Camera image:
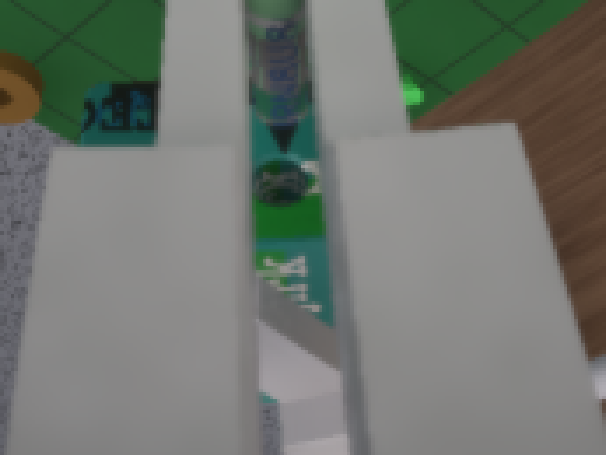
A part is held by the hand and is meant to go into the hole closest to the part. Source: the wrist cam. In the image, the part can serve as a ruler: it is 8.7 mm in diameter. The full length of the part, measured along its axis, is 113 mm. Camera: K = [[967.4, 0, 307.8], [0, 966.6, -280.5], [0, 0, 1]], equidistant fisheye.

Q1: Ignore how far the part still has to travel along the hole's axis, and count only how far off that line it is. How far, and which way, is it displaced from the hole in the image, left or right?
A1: 1.1 mm right
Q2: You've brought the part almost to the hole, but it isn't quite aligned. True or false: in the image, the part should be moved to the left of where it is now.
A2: True
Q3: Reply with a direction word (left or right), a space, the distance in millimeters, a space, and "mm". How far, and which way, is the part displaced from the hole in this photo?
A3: right 1.1 mm
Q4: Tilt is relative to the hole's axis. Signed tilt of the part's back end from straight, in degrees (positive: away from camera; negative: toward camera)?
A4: +6°
